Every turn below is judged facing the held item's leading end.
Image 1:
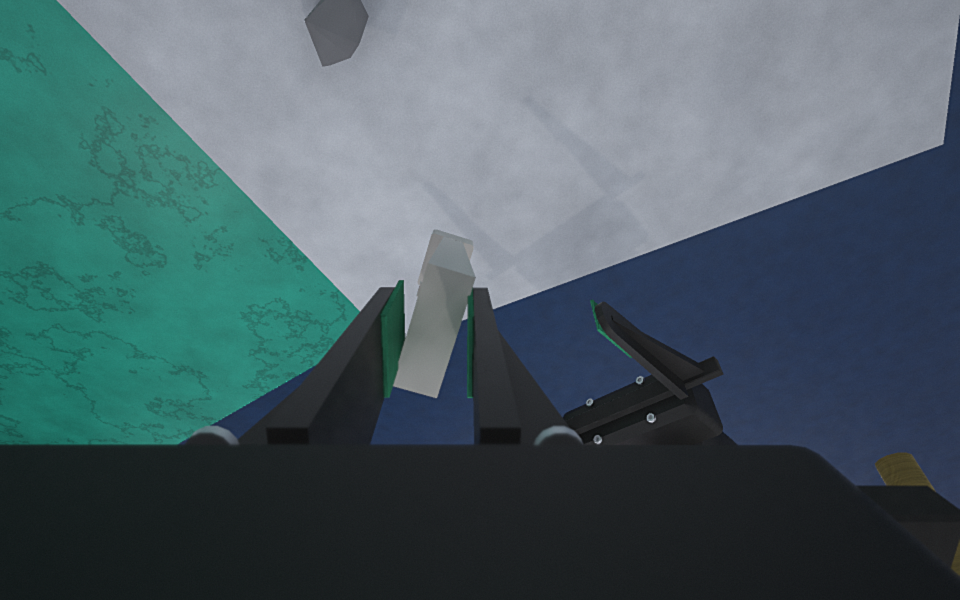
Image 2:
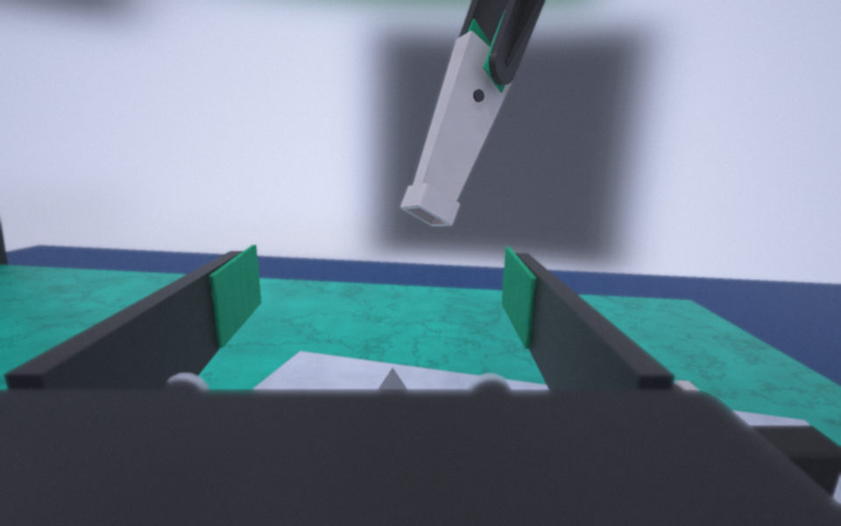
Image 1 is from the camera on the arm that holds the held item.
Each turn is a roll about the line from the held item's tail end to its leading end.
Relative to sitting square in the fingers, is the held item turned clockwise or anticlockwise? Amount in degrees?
Anticlockwise, 17°
